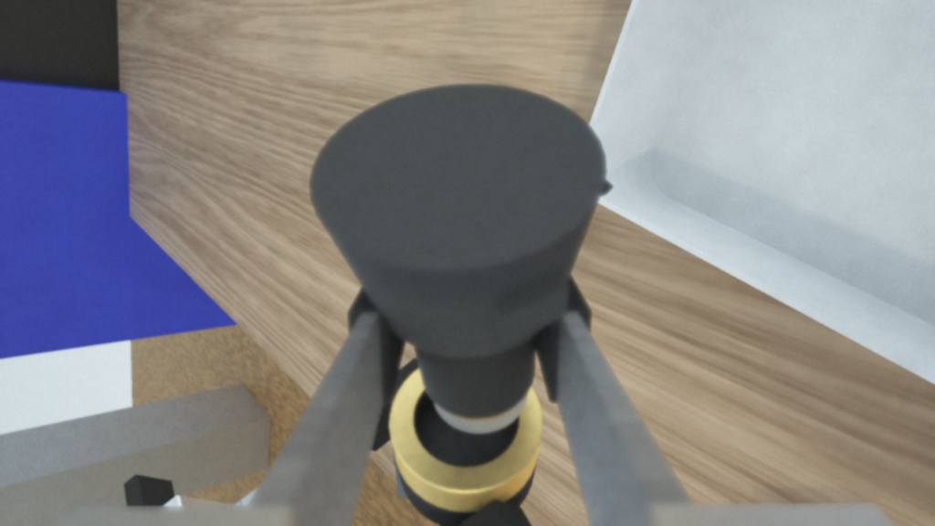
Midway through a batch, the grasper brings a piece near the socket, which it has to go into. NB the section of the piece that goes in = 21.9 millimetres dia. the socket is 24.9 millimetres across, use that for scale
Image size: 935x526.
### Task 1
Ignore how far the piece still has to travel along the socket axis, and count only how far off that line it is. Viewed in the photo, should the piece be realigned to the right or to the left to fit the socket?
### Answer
Left

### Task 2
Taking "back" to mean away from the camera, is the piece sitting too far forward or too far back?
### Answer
too far back

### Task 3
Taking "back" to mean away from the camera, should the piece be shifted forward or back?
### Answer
forward

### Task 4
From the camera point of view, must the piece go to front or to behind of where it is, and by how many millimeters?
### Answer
To front, 3 mm

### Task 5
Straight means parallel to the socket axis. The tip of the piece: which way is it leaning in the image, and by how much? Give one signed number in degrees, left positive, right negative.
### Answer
-4°
